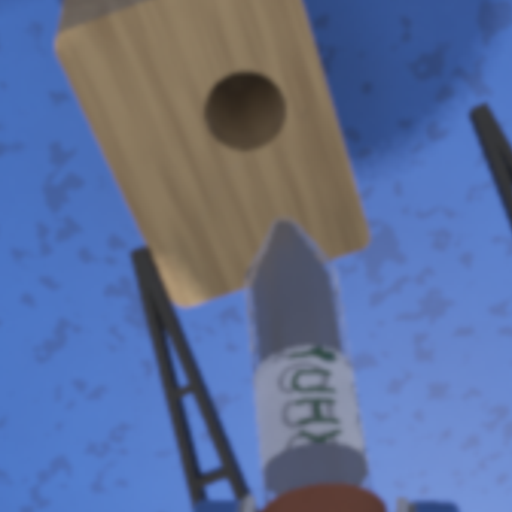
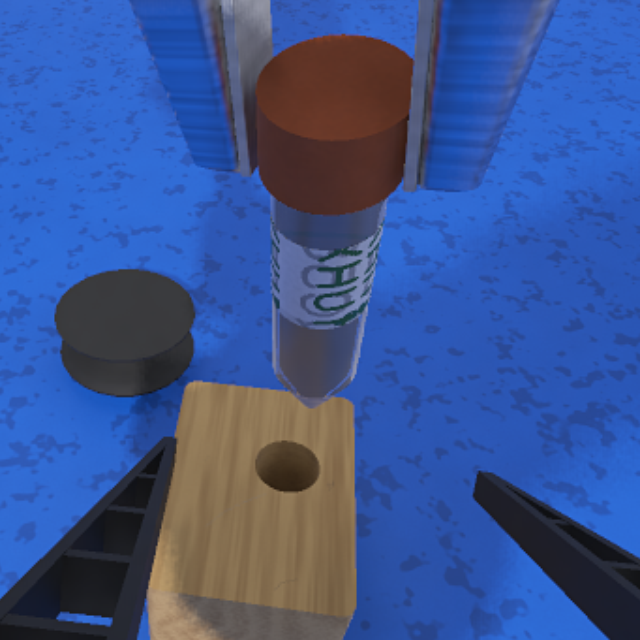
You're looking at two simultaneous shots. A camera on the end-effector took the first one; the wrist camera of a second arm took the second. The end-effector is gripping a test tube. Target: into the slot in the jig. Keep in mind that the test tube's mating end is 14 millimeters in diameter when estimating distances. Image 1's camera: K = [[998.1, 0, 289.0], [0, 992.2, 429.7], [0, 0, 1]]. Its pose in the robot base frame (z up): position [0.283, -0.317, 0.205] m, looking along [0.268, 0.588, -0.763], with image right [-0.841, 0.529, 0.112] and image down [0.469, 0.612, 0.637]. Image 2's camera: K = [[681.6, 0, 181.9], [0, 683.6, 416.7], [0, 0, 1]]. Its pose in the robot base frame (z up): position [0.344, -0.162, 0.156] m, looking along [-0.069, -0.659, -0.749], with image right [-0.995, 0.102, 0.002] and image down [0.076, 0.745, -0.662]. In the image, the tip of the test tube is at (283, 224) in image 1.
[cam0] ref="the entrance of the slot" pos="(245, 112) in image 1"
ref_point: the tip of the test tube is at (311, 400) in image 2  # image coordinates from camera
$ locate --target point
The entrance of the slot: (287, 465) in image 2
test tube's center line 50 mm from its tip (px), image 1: (317, 490)
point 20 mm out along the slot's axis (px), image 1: (255, 160)
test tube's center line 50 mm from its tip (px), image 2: (328, 190)
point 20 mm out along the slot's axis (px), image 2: (299, 405)
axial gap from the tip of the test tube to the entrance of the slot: 29.5 mm
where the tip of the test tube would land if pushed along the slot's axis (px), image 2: (292, 493)
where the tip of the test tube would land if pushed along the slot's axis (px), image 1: (266, 146)
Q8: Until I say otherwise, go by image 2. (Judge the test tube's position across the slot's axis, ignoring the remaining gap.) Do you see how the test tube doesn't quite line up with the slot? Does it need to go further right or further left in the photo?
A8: It needs to go further left.
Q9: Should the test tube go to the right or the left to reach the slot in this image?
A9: The left
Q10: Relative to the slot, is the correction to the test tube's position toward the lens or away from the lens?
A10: Away from the lens
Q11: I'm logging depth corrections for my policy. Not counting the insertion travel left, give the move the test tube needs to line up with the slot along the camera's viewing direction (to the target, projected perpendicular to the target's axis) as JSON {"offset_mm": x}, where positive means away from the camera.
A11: {"offset_mm": 7.1}
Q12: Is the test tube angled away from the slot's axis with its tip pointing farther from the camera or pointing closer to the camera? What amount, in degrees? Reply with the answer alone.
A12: farther, 14°
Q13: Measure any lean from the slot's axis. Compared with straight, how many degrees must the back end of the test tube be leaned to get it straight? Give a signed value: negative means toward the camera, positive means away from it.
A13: +14°
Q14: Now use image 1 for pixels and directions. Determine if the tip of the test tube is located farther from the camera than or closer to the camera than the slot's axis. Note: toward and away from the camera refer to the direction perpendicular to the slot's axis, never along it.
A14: farther
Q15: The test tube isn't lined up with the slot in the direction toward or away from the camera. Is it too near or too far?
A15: Too far
